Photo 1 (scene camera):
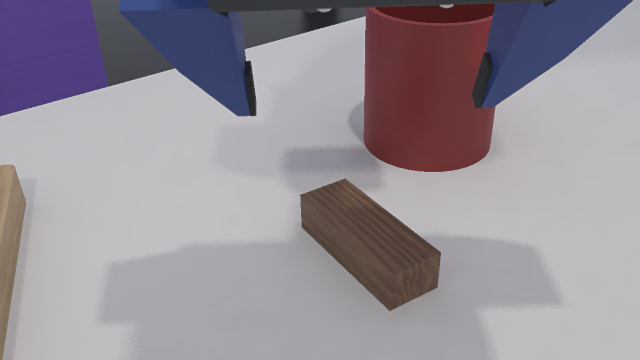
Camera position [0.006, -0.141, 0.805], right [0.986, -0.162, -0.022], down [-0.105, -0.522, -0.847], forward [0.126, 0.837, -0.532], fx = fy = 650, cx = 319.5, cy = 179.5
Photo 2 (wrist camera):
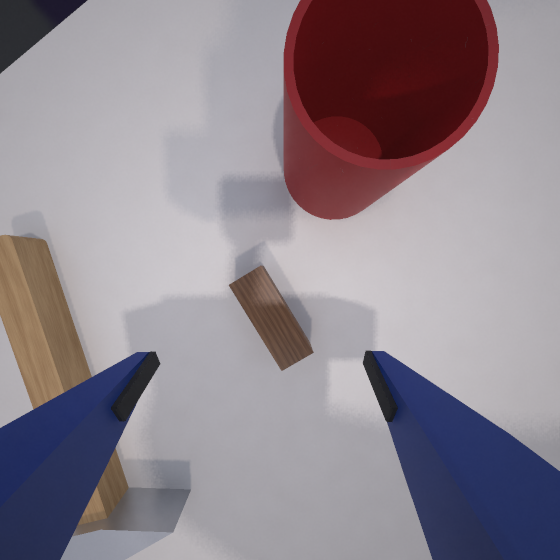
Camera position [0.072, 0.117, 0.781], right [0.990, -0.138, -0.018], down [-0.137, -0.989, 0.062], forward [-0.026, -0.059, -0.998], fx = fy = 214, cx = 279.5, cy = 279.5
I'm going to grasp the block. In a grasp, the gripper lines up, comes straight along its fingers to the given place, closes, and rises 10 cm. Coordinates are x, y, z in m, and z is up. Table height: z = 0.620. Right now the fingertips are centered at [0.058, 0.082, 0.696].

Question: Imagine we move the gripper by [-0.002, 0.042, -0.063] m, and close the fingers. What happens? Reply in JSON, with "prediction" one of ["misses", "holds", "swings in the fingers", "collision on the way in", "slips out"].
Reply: {"prediction": "slips out"}

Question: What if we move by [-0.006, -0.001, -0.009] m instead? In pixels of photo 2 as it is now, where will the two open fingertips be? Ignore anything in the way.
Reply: [157, 352] and [343, 351]

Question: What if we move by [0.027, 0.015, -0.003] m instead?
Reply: [219, 311] and [422, 309]

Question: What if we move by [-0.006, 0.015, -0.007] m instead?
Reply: [149, 318] and [340, 317]

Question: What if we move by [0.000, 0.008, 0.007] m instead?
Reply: [144, 344] and [367, 343]
